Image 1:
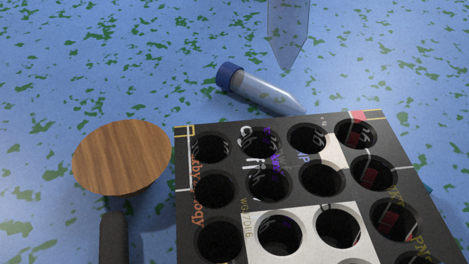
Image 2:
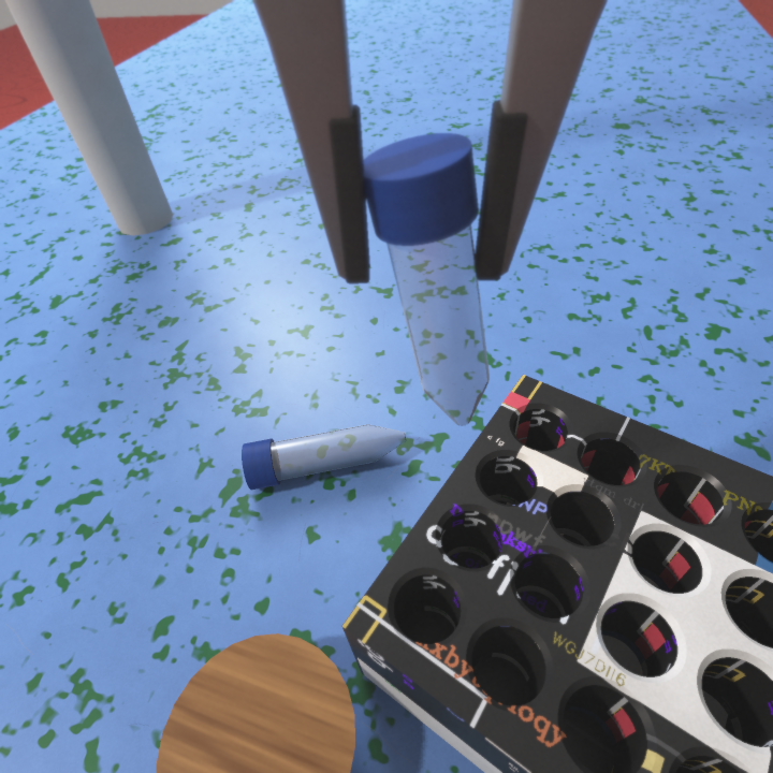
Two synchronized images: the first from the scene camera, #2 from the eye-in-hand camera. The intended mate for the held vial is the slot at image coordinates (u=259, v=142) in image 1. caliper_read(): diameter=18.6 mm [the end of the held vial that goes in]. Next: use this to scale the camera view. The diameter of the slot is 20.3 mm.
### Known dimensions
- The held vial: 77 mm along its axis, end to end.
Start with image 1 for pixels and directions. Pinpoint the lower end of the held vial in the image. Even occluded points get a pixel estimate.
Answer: (285, 68)
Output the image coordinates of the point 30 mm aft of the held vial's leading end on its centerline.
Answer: (288, 7)
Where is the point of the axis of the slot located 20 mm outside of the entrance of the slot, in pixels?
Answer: (261, 116)
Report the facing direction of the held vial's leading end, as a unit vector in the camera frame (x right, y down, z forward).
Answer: [0.04, 0.79, 0.61]
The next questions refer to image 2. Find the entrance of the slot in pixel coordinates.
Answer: (471, 536)
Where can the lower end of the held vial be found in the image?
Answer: (462, 420)
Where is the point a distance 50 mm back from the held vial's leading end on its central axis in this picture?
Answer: (435, 273)
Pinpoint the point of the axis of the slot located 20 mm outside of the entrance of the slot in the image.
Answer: (474, 505)
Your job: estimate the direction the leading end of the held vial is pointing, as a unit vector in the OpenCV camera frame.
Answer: [0.22, 0.72, 0.66]
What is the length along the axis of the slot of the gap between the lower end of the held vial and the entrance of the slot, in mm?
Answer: 38.9 mm
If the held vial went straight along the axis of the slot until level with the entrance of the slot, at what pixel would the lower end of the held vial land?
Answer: (458, 489)
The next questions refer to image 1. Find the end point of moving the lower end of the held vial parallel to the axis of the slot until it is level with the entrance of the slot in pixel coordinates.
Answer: (278, 124)
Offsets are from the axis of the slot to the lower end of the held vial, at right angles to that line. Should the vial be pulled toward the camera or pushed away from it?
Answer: pulled
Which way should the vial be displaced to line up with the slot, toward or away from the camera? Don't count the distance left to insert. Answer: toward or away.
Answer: toward
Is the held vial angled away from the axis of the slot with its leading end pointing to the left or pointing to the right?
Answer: right
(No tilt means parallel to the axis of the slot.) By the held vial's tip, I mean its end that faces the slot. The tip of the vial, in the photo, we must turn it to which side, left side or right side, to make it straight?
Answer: left
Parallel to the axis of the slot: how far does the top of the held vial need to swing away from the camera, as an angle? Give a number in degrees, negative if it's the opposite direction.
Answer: -9
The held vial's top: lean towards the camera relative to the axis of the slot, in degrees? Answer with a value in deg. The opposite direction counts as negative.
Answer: -9
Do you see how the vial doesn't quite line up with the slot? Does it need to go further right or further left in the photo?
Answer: It needs to go further left.
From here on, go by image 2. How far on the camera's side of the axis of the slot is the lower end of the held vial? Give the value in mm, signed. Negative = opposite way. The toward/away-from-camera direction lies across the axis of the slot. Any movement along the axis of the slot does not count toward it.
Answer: -16.8
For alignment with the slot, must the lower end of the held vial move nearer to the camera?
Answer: yes
